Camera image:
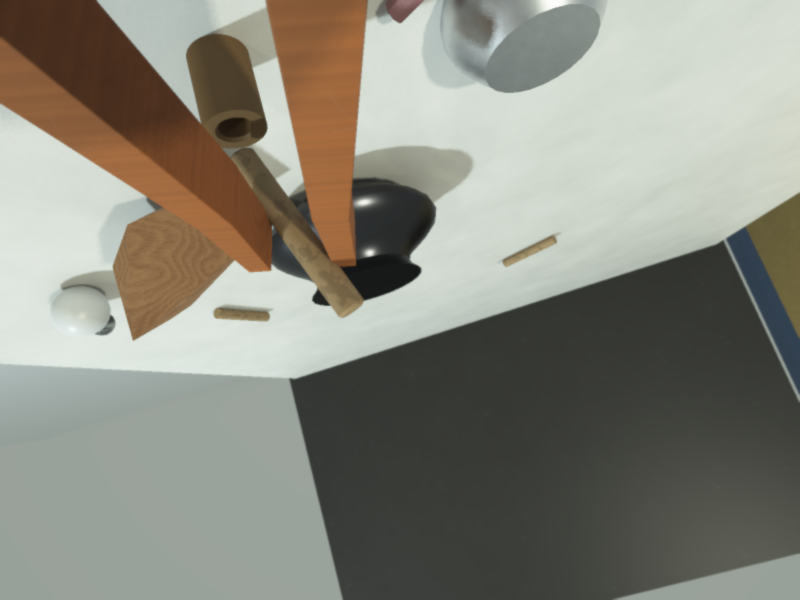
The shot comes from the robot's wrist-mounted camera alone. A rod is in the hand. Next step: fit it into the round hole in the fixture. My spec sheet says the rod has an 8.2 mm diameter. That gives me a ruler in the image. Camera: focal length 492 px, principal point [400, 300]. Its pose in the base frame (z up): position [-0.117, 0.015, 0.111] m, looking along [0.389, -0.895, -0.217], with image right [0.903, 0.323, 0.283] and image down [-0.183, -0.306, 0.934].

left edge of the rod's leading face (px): [229, 162]
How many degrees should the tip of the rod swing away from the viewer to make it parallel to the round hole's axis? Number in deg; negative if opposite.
+1
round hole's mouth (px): [236, 130]
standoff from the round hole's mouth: 6.1 mm
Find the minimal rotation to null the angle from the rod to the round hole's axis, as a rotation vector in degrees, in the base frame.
[2, -21, 0]
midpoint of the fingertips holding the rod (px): [302, 243]
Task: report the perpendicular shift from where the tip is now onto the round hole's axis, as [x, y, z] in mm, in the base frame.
[-0.1, 3.4, 0.0]
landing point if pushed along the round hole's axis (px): [236, 137]
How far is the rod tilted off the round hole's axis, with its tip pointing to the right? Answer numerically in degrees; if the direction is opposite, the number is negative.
-21
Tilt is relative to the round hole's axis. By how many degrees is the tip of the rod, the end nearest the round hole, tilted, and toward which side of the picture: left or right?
21° to the left
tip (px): [240, 156]
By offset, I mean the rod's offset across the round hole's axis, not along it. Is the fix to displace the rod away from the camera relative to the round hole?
No
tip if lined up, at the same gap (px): [240, 149]
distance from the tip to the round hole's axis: 3.4 mm
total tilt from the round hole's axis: 21°
